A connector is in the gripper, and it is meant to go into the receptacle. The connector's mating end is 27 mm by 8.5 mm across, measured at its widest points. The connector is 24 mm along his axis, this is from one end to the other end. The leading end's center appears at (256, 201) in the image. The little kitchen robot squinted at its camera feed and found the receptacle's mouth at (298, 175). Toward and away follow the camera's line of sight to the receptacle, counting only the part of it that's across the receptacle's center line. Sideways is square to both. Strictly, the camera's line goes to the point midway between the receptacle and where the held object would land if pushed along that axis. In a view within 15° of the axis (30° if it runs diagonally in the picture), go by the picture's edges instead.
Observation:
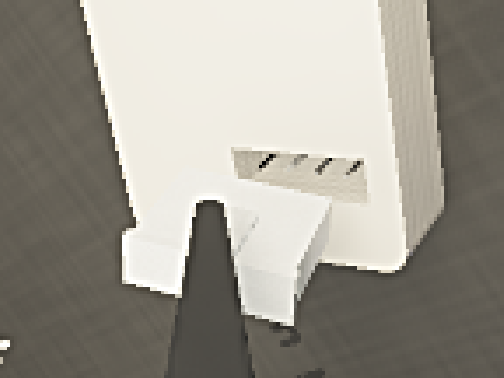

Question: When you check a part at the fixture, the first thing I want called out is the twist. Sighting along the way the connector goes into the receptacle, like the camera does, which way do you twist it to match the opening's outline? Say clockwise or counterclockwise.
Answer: counterclockwise
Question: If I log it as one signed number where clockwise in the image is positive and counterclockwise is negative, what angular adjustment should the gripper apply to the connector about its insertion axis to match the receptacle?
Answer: -13.1°
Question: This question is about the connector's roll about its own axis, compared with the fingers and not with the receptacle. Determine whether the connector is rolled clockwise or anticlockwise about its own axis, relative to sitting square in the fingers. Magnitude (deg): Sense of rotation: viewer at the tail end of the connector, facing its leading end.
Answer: Clockwise, 0.4°
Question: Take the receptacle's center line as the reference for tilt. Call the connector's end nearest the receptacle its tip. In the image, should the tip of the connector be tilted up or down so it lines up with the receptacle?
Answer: down
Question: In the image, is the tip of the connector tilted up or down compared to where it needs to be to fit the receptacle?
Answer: up
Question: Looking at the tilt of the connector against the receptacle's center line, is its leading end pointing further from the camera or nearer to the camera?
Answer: Further
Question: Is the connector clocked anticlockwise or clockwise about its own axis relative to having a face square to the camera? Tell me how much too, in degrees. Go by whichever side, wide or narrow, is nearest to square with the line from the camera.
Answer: Anticlockwise, 24.5°
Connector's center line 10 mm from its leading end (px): (237, 231)
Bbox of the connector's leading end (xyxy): [185, 165, 333, 238]
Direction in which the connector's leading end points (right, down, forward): [0.36, -0.46, 0.81]
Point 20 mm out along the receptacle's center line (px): (243, 229)
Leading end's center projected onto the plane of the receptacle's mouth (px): (286, 172)
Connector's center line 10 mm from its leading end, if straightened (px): (227, 229)
